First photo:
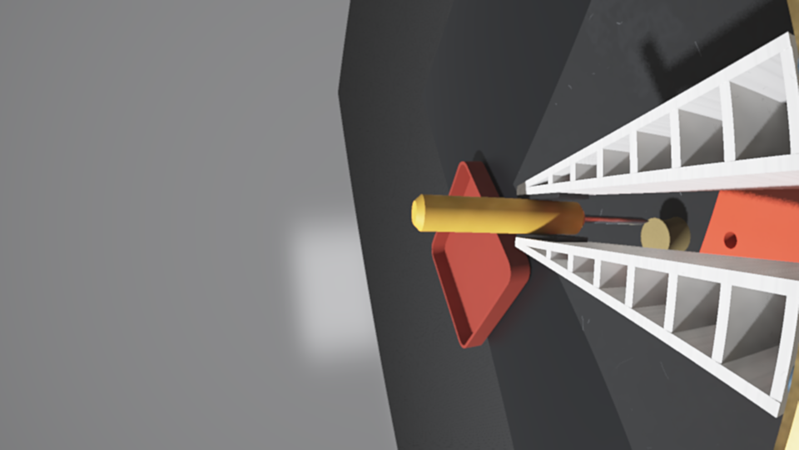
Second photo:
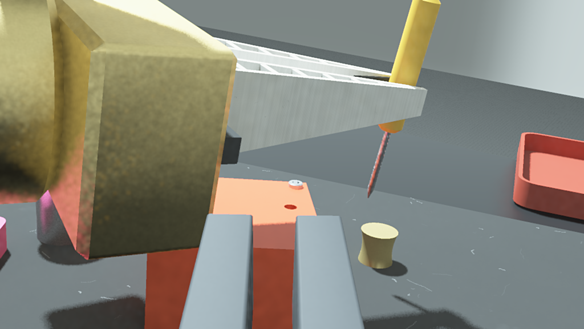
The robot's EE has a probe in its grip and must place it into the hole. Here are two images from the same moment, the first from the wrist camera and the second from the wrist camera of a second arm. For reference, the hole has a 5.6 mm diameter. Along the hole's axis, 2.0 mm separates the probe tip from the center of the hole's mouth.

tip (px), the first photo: [649, 221]
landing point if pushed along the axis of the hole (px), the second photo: [367, 202]
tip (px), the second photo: [368, 198]
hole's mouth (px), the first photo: [730, 240]

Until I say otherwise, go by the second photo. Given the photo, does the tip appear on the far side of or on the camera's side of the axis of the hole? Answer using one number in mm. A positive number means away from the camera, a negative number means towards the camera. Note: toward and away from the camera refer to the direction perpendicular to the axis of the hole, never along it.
16.8

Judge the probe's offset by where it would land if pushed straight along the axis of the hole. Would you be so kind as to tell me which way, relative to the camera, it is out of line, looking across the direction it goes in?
Away from the camera
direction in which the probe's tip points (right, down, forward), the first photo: [0.98, 0.03, 0.17]

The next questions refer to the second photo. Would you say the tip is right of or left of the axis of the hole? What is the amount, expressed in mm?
32.5 mm right
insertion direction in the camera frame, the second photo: [-0.10, 0.94, 0.32]
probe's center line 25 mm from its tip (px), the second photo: [383, 145]

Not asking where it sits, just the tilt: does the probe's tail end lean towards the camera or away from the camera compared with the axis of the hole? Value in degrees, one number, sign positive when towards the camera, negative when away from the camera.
1

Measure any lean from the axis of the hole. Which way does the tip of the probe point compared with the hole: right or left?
Left

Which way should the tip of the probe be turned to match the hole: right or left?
Right
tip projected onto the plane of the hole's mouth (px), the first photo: [652, 220]
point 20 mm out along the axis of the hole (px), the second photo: [295, 161]
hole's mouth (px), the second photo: [290, 206]
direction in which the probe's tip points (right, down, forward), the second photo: [-0.23, 0.91, 0.35]
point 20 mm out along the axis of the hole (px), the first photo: [695, 247]
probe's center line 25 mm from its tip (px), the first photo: [596, 219]

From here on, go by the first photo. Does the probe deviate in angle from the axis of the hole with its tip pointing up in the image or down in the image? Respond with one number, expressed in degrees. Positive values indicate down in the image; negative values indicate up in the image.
6

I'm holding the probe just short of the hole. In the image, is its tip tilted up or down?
Down
